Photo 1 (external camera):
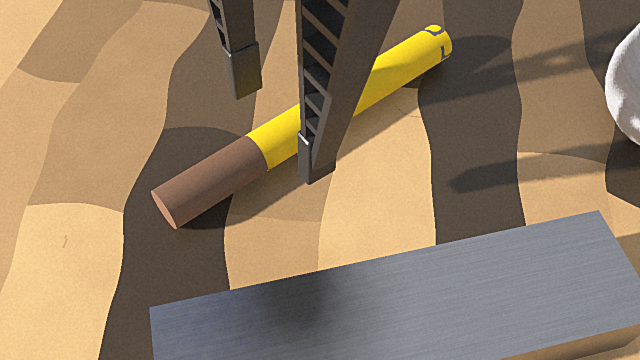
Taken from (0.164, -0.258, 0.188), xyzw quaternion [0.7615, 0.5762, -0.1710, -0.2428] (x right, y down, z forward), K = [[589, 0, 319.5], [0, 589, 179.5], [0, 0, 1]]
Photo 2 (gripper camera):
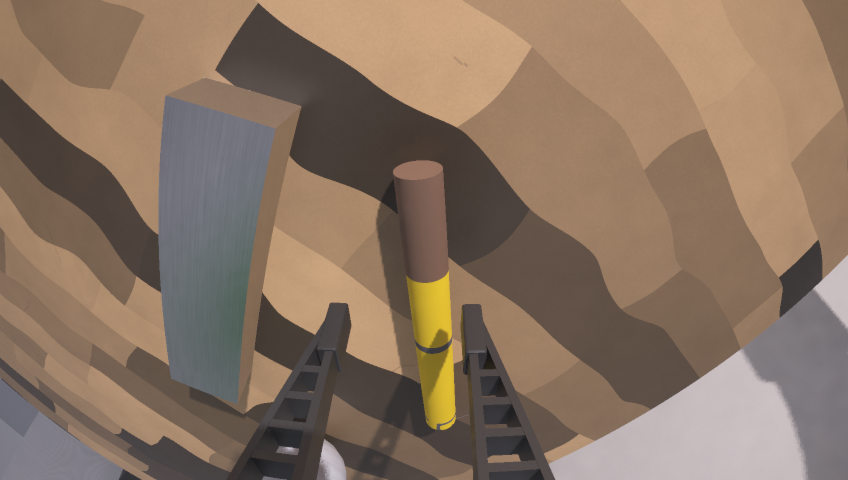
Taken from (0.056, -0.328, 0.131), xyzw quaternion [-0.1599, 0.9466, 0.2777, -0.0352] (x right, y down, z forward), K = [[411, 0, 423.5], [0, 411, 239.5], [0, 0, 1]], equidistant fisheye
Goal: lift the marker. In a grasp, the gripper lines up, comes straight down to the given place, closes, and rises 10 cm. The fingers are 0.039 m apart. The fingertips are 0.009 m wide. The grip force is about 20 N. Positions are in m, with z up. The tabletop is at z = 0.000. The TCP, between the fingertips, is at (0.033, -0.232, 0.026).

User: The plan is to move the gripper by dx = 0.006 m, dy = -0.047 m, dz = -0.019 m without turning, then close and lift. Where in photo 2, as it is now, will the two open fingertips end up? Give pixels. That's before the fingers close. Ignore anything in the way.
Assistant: (374, 169) and (493, 169)

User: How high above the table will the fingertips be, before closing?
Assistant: 0.007 m

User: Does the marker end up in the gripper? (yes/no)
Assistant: yes
